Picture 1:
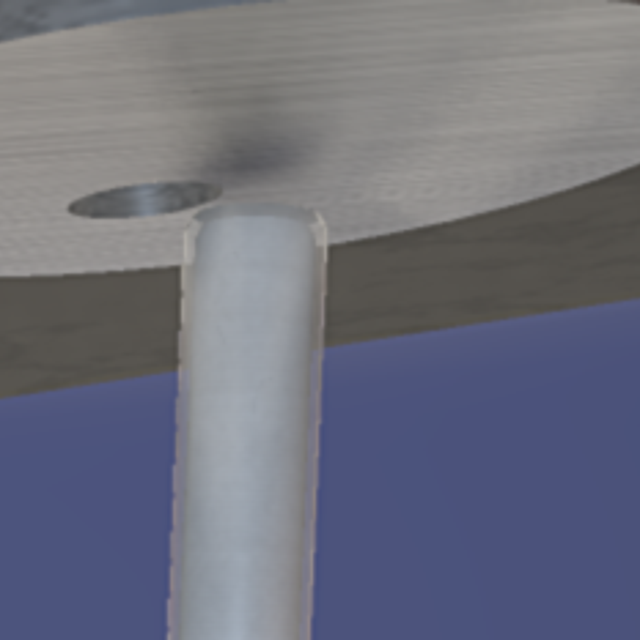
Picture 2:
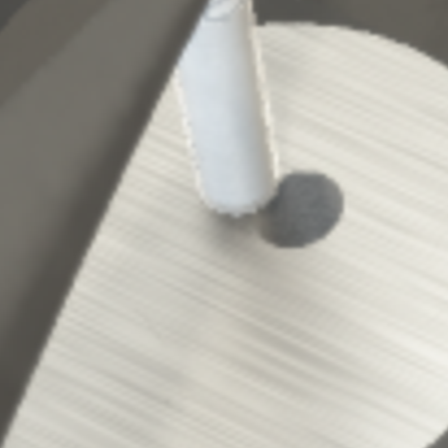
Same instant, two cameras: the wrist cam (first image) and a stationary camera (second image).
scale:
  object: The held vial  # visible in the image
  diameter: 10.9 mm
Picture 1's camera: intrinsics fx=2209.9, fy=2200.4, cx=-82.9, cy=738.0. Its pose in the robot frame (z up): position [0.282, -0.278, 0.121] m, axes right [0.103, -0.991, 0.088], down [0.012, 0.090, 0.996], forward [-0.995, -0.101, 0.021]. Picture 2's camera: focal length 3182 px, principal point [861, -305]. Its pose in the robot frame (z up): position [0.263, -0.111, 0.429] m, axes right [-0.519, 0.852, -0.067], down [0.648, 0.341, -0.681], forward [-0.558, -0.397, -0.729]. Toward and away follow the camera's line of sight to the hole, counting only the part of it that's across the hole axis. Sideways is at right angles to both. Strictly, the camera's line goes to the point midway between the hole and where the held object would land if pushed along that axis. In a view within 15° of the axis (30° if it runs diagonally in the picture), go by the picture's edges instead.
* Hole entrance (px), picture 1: [144, 200]
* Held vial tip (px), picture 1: [256, 217]
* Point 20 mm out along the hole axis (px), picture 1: [166, 457]
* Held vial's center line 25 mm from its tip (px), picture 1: [242, 539]
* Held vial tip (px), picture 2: [239, 182]
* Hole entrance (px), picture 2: [298, 209]
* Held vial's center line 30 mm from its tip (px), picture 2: [215, 54]
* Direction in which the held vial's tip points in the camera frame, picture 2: [-0.05, 0.65, 0.76]
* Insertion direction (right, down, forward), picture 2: [0.07, 0.68, 0.73]
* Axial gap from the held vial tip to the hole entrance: 2 mm
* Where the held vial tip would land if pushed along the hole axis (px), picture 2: [242, 191]
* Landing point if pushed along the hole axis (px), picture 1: [254, 189]

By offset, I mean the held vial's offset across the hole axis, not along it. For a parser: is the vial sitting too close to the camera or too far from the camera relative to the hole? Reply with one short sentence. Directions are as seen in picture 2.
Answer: It is too far from the camera.

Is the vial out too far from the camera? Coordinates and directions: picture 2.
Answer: Yes

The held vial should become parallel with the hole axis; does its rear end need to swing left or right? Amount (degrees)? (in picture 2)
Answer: Left, 5 degrees

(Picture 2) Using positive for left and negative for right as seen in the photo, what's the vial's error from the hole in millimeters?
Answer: +6 mm

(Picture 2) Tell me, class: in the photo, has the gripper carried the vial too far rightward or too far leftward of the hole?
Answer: It has carried it too far leftward.

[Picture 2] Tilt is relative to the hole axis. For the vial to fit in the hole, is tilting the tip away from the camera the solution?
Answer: No

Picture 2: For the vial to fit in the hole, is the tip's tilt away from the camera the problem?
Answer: Yes
